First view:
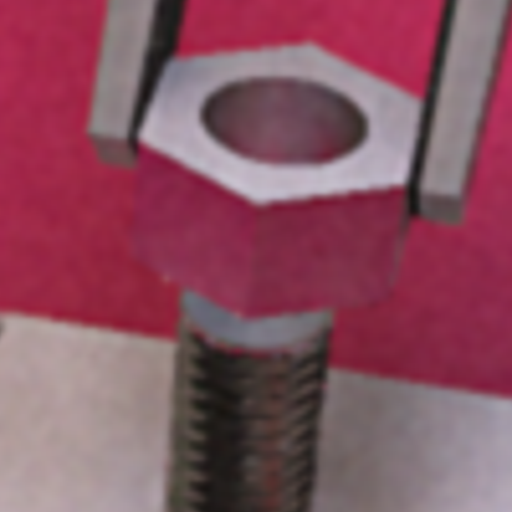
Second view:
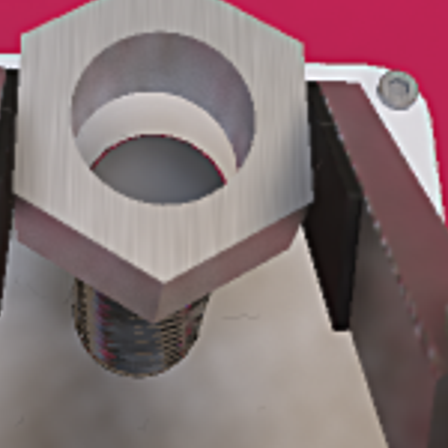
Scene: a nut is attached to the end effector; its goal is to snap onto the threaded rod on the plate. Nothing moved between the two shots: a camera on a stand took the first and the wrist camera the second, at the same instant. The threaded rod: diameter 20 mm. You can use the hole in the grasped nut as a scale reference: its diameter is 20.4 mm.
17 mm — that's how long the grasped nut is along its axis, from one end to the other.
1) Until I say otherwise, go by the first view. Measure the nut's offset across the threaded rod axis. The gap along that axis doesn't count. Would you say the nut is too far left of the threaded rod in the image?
No
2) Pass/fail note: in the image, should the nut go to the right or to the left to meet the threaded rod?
To the left
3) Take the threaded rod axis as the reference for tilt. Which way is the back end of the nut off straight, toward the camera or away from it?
Away from the camera, by 3.2°.
